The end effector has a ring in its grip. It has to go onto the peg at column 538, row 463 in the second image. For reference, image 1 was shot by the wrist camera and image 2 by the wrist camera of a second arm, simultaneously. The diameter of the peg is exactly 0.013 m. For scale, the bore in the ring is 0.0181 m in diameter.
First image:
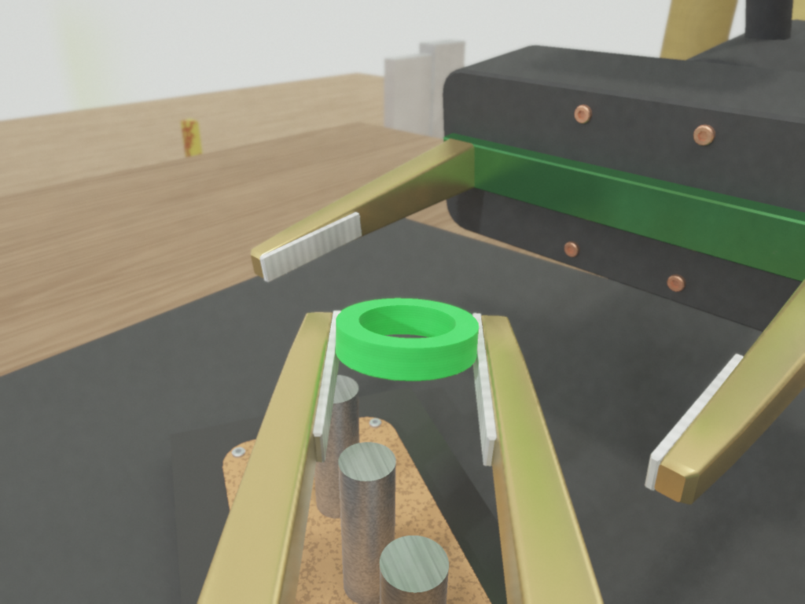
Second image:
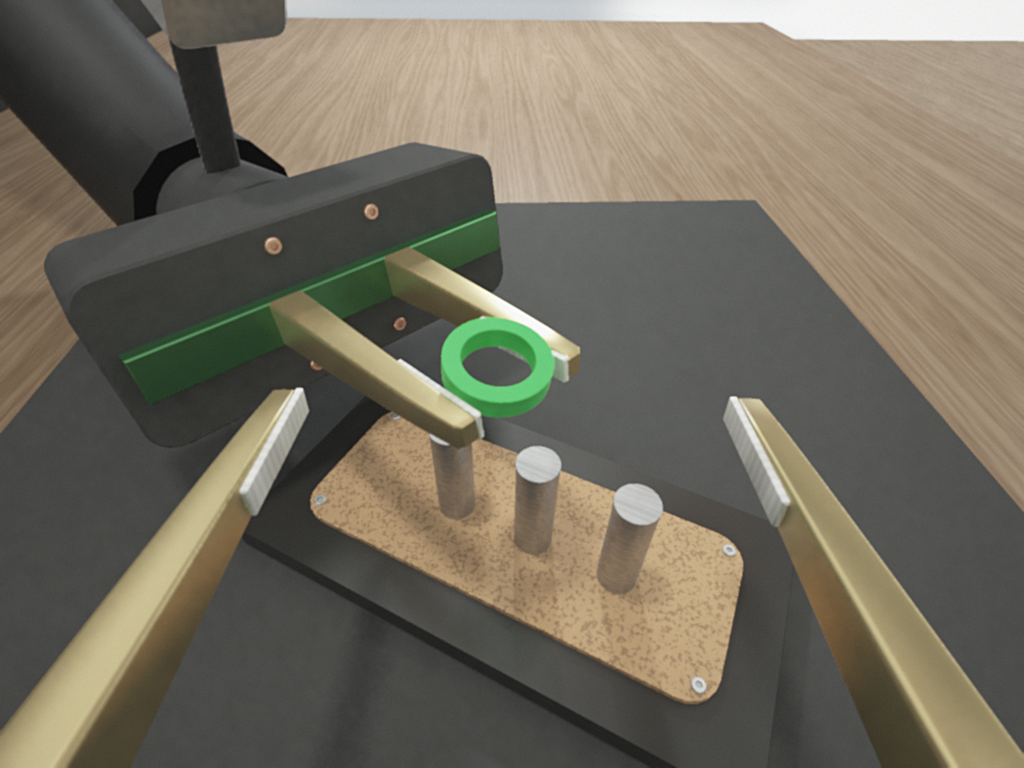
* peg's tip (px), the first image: (367, 460)
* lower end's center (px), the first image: (406, 351)
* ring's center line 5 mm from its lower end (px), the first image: (407, 326)
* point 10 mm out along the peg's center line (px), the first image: (366, 425)
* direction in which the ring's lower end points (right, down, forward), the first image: [-0.04, 0.95, 0.31]
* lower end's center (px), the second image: (496, 373)
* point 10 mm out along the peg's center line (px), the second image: (540, 441)
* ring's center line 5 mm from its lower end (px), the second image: (498, 360)
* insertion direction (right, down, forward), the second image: [-0.01, 0.72, 0.69]
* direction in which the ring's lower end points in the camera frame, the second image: [-0.10, 0.62, 0.78]
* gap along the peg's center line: 34.3 mm
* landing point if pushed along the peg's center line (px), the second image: (497, 461)
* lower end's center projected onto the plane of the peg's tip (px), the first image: (403, 488)
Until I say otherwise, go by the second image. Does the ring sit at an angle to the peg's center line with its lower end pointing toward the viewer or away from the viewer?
away
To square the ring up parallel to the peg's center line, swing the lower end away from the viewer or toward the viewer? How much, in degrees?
toward, 7°
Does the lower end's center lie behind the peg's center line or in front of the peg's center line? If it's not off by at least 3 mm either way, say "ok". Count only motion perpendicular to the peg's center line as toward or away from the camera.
ok
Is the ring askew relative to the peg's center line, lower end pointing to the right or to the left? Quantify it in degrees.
left, 5°
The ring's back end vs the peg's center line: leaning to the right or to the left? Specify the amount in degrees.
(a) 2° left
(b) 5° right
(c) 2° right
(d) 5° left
b
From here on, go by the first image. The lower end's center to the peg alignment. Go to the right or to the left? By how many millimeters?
left, 8.0 mm
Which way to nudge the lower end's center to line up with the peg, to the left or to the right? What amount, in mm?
left, 8.0 mm
